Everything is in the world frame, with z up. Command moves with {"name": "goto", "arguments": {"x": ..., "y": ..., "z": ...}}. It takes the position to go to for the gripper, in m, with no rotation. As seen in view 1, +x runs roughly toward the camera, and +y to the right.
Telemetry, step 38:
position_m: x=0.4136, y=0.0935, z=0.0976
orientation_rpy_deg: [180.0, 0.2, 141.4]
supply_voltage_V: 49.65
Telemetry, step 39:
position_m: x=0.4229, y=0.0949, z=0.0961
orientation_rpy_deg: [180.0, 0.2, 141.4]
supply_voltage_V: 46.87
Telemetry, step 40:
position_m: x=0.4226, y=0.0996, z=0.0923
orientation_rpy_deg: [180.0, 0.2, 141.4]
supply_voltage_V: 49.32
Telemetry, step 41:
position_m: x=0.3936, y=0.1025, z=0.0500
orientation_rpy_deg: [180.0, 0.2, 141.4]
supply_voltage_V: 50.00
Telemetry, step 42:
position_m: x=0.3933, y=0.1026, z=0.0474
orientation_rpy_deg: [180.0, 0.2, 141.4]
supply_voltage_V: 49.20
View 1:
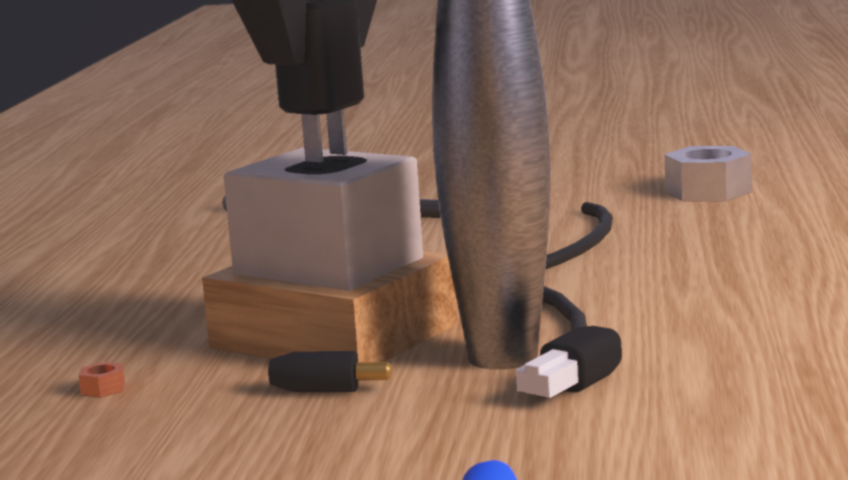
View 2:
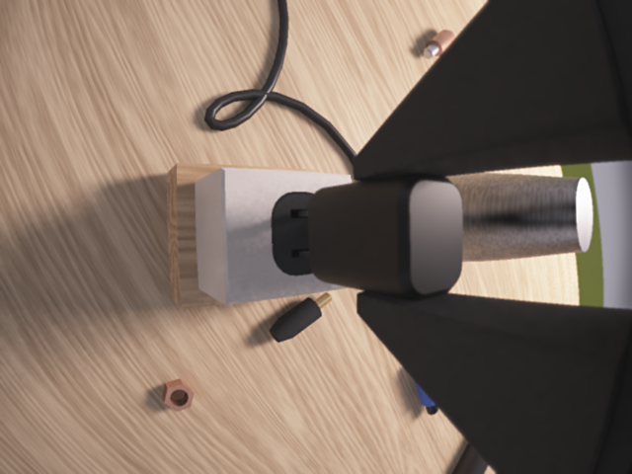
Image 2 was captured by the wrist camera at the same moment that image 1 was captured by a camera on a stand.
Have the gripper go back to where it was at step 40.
{"name": "goto", "arguments": {"x": 0.4226, "y": 0.0996, "z": 0.0923}}

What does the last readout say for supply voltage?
49.20 V

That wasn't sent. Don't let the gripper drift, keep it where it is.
{"name": "goto", "arguments": {"x": 0.3933, "y": 0.1026, "z": 0.0474}}
